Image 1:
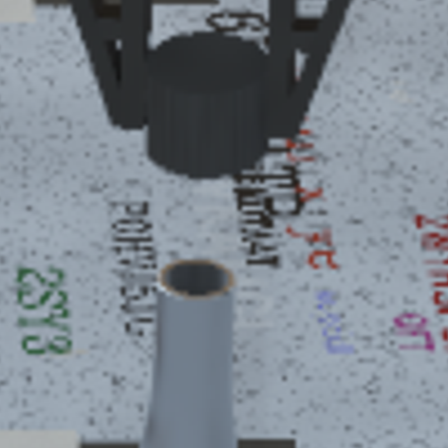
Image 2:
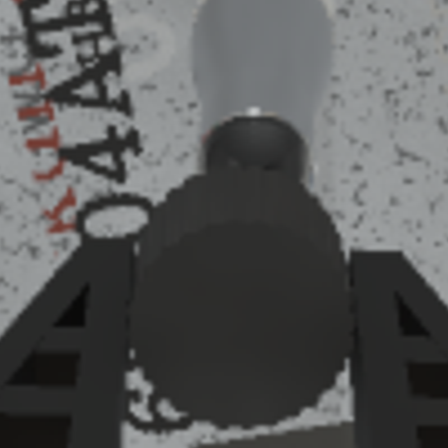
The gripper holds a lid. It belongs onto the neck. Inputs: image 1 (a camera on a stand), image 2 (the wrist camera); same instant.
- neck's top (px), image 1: [196, 278]
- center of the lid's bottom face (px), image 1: [207, 147]
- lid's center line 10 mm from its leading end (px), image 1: [206, 83]
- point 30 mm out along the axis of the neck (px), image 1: [204, 88]
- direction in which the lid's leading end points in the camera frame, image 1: [0.04, 0.79, 0.61]
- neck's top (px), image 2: [254, 169]
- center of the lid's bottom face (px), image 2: [239, 263]
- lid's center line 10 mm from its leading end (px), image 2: [241, 310]
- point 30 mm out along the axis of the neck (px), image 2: [245, 302]
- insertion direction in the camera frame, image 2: [0.04, -0.39, 0.92]
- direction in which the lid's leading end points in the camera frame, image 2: [0.00, -0.36, 0.93]
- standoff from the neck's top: 21 mm
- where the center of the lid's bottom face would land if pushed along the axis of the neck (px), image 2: [246, 177]
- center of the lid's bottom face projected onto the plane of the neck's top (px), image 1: [201, 276]

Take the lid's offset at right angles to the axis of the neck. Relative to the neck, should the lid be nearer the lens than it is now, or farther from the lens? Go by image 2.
Nearer

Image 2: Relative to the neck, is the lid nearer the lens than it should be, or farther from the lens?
Farther
